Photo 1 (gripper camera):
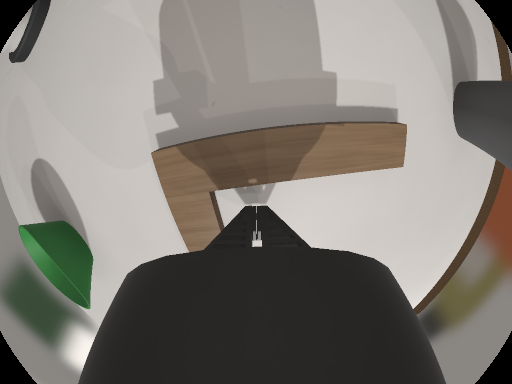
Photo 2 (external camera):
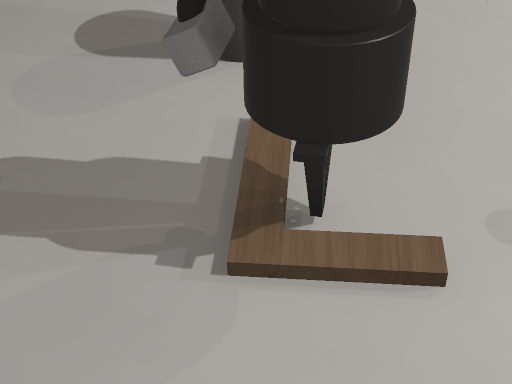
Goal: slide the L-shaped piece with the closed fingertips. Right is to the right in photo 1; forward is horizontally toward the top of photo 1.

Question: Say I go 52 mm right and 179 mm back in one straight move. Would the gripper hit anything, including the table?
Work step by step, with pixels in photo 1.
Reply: Path of the gripper's tip: [256, 210] to [295, 322]
Height above the table: 6 mm to 6 mm
Nothing is in the way.
Answer: No
